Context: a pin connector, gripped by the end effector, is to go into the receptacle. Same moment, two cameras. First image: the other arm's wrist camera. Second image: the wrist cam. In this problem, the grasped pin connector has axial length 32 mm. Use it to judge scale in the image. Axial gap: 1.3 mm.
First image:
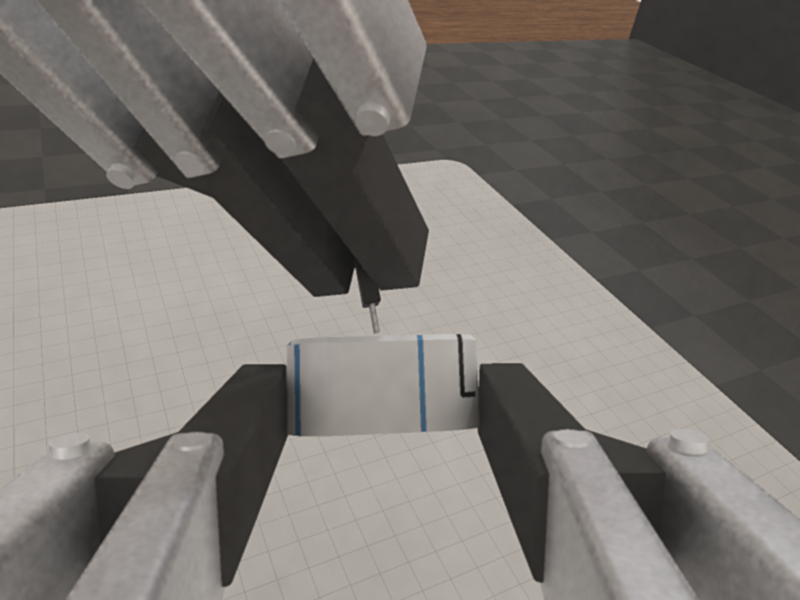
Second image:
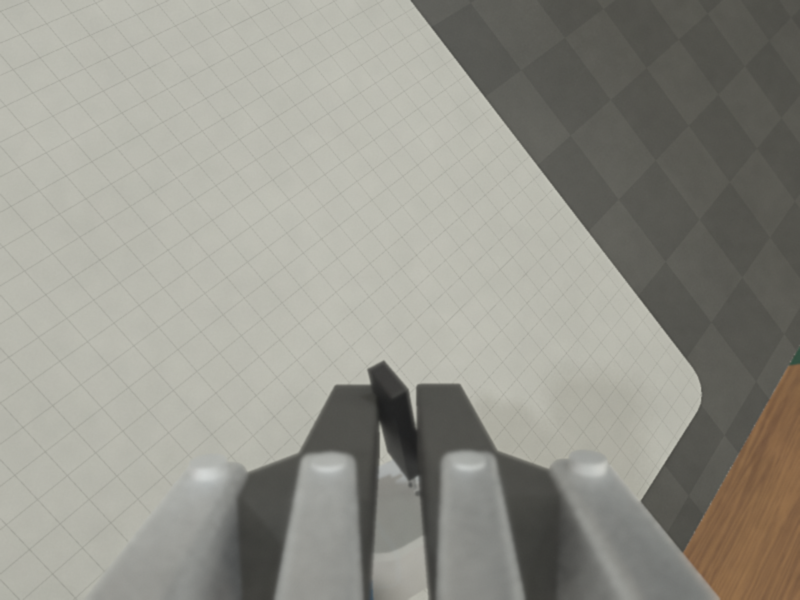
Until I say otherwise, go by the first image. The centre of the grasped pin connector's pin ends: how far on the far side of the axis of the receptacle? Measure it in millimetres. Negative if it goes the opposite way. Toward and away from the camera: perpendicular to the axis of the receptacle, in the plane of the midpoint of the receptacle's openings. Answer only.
3.1
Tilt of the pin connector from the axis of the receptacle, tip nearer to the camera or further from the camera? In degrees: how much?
1.1° further
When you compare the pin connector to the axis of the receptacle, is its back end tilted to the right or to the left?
left
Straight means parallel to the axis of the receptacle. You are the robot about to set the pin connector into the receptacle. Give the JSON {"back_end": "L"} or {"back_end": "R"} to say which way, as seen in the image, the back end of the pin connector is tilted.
{"back_end": "L"}
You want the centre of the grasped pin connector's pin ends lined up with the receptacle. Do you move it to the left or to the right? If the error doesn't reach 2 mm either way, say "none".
none
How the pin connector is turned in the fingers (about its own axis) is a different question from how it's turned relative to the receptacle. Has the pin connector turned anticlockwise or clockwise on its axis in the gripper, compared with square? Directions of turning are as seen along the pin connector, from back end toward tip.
anticlockwise
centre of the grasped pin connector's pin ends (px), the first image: (376, 333)
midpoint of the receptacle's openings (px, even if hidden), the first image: (379, 338)
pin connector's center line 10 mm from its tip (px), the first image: (368, 285)
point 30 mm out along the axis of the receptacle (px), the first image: (375, 192)
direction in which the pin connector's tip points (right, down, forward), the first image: [0.18, 0.98, -0.09]
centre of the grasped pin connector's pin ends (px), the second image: (408, 478)
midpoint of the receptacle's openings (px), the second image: (417, 492)
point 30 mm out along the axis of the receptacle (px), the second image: (420, 387)
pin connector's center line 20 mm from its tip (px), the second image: (396, 419)
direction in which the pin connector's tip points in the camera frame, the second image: [0.13, 0.75, 0.65]
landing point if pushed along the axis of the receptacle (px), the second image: (408, 482)
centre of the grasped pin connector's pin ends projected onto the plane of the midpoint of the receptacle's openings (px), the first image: (376, 339)
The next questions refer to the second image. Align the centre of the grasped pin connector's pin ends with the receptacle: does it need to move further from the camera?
no
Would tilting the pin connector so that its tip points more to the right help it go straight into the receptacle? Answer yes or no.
no
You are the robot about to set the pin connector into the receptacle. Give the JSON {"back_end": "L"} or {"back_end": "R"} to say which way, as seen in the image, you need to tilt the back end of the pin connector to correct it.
{"back_end": "R"}
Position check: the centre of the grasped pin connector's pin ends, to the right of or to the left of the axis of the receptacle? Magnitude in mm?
1.9 mm left
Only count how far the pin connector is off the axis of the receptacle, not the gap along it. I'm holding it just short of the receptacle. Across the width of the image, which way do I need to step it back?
To the right.
